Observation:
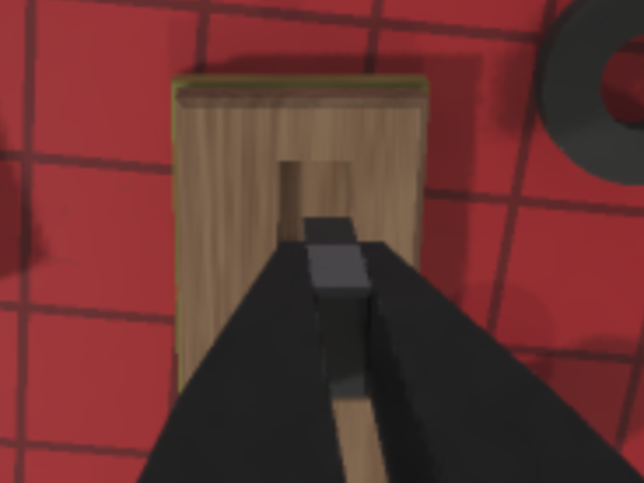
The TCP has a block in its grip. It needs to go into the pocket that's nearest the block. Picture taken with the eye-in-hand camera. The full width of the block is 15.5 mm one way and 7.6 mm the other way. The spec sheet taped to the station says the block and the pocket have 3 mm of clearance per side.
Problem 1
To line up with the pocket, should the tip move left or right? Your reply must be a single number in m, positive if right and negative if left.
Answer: -0.001

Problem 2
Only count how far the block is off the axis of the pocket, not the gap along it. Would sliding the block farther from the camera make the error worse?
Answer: No

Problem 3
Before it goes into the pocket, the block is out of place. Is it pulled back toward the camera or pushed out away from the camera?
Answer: Pulled back

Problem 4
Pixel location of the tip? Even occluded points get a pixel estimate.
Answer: [325, 262]

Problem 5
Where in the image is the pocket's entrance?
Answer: [314, 216]

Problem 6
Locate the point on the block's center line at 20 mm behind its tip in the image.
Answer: [335, 313]

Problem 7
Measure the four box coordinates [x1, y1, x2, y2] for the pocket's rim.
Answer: [276, 160, 352, 269]

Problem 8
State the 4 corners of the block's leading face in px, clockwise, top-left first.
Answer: [306, 220], [347, 220], [344, 303], [304, 303]

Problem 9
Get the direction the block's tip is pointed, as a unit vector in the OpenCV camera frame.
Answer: [0.00, -0.34, 0.94]

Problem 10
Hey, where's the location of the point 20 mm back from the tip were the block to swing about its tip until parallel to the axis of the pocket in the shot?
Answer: [335, 313]

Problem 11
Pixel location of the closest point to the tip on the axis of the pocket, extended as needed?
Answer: [324, 276]

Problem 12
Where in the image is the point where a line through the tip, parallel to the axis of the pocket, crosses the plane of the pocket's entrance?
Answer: [314, 203]
